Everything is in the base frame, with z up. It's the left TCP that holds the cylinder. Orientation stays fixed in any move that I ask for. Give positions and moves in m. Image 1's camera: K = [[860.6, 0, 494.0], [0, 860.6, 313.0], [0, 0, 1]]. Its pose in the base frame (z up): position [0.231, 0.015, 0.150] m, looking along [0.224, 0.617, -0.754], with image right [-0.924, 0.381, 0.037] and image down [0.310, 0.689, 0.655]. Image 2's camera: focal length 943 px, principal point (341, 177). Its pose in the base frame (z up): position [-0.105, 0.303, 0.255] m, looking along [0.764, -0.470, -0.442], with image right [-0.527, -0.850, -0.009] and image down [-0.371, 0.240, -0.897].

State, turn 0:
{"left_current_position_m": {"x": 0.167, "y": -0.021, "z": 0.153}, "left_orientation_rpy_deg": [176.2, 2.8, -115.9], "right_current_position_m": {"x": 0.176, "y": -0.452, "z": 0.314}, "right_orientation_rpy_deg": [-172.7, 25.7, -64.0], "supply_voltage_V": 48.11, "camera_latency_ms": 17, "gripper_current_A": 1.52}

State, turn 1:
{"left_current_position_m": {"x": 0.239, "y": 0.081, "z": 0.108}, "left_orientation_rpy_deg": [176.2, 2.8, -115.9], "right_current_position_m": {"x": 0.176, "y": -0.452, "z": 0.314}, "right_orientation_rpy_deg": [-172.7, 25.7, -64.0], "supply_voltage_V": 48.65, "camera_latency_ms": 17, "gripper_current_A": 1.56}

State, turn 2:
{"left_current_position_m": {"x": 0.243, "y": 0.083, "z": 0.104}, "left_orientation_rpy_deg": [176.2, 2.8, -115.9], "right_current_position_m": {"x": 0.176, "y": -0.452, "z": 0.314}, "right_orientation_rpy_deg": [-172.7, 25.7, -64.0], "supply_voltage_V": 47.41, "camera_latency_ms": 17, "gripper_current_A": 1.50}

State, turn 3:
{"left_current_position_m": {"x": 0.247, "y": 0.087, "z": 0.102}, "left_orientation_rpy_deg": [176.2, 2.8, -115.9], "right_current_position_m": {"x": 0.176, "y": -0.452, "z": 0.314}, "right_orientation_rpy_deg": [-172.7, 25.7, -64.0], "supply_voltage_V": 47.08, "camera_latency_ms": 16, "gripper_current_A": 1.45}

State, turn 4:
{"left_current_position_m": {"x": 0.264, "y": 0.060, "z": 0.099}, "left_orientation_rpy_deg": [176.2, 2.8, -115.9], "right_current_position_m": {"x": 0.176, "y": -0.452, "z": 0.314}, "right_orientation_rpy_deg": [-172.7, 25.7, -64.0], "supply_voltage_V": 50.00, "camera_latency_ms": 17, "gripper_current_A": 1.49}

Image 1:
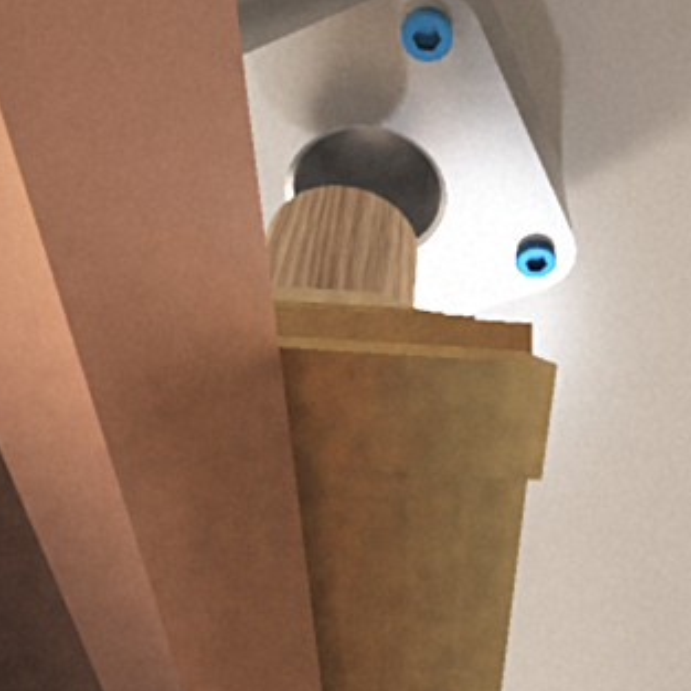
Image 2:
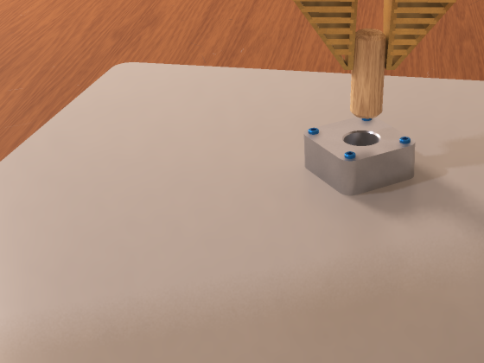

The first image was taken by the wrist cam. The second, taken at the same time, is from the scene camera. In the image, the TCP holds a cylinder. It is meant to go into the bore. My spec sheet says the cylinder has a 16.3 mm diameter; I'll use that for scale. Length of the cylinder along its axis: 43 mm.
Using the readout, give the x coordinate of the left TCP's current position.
0.264 m

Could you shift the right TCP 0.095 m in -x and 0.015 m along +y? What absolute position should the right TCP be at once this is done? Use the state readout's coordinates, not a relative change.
{"x": 0.081, "y": -0.437, "z": 0.314}
